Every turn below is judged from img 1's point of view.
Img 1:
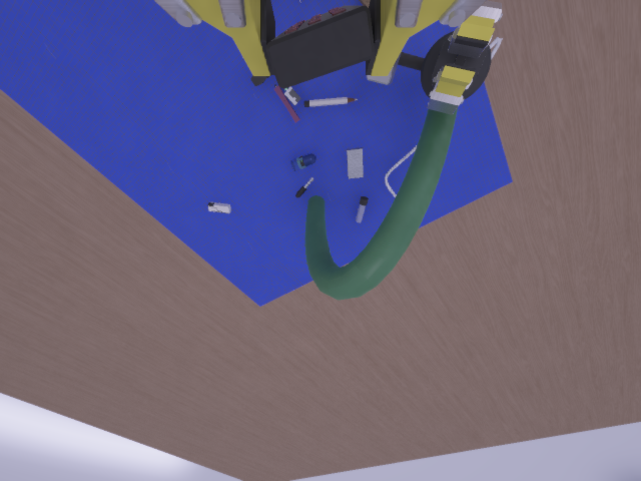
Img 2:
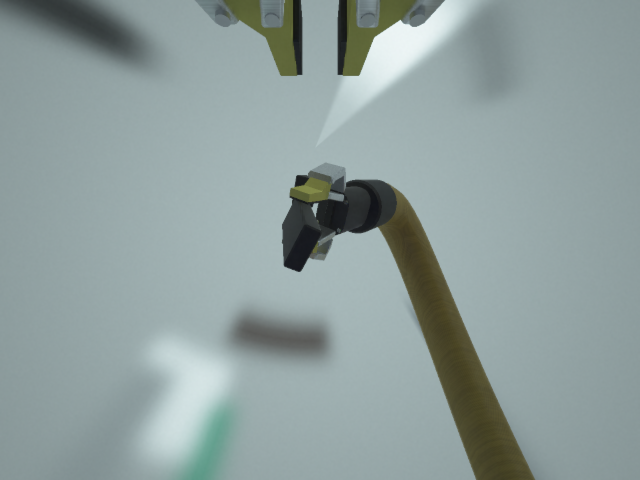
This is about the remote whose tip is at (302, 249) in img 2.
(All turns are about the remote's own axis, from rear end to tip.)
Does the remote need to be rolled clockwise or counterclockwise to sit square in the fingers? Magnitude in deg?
clockwise, 16°

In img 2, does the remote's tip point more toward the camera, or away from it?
toward
